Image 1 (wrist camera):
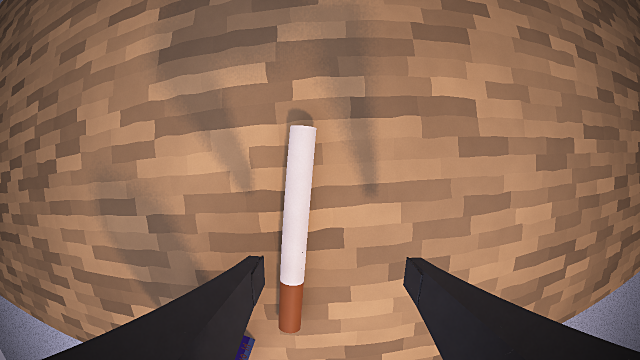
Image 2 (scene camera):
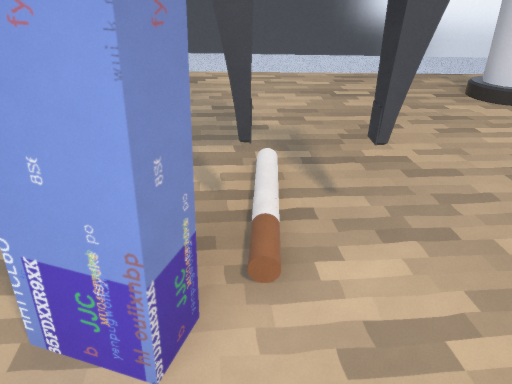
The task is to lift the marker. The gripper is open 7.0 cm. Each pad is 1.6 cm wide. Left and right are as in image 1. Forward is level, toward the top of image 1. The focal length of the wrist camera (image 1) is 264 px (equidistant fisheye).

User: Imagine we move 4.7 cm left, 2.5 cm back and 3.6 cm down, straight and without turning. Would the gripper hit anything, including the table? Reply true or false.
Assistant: false

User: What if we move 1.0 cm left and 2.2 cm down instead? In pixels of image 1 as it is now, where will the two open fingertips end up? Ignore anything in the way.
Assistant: (255, 253) and (377, 256)

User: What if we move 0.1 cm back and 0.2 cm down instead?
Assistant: (265, 270) and (403, 271)

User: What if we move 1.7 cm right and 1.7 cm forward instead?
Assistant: (296, 238) and (437, 238)

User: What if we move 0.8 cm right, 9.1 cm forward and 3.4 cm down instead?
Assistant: (286, 97) and (403, 101)
